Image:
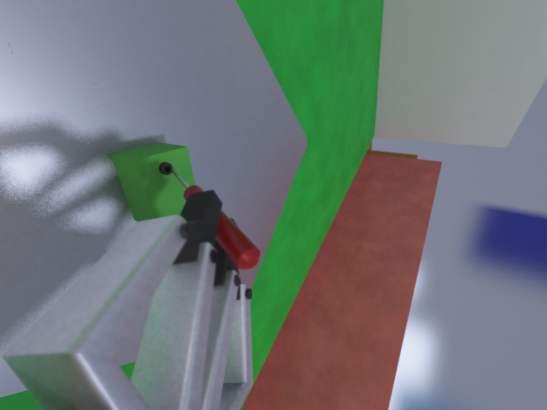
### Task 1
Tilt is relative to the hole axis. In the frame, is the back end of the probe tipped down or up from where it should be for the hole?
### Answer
down
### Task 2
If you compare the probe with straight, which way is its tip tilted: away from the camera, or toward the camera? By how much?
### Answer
Away from the camera, 12 degrees
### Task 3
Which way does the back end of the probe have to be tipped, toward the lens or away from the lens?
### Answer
Away from the lens
